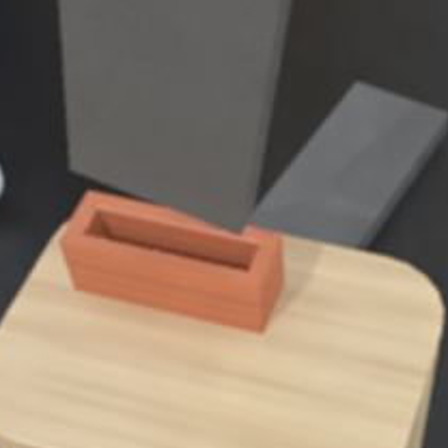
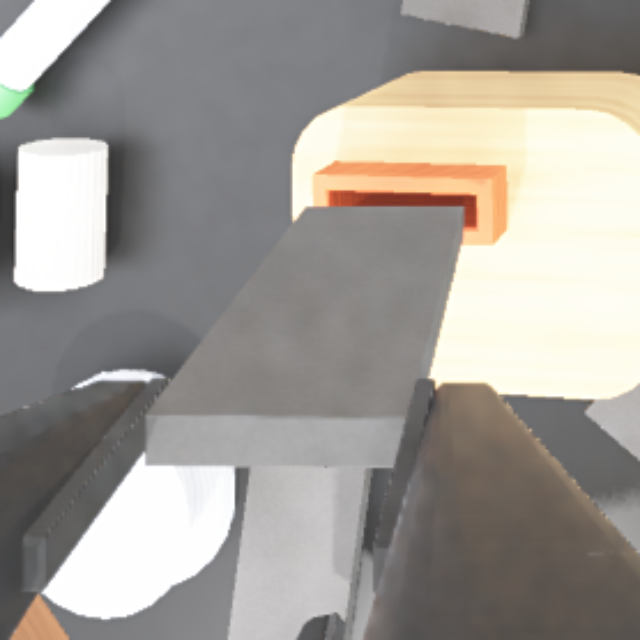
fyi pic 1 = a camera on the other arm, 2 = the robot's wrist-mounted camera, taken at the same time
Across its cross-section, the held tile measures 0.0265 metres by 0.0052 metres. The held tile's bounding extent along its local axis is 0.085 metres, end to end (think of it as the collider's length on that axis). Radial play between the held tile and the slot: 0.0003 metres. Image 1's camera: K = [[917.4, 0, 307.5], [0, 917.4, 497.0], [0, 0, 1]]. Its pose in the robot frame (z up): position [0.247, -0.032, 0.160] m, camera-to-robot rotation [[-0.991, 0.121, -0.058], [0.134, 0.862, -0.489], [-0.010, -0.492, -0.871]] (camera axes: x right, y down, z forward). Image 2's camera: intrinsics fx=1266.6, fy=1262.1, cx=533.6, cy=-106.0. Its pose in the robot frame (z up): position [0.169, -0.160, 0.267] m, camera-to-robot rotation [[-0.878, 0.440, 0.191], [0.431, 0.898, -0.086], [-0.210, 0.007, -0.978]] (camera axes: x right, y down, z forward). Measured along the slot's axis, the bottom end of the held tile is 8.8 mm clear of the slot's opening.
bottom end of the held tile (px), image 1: (162, 192)
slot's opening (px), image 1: (170, 237)
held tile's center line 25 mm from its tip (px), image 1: (170, 44)
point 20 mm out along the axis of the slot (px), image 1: (149, 128)
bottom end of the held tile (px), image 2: (384, 221)
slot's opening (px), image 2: (401, 209)
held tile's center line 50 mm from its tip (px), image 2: (334, 323)
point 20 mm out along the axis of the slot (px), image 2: (361, 241)
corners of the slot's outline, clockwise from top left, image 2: (327, 190), (476, 195), (476, 229), (328, 223)
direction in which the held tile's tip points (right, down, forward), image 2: [0.01, 0.00, 1.00]
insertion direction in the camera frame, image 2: [0.21, -0.01, 0.98]
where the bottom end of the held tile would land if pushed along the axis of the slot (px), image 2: (401, 208)
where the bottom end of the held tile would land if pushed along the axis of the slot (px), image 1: (170, 236)
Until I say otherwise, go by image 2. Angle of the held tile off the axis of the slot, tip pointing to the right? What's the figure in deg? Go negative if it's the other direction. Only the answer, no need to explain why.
-11.5
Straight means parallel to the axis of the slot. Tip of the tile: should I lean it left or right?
Right.
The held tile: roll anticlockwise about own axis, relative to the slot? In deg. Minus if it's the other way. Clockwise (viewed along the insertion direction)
-1.3
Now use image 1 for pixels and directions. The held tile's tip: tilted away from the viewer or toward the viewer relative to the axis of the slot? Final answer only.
away
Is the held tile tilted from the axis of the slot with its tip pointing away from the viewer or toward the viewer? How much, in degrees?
away, 5.7°
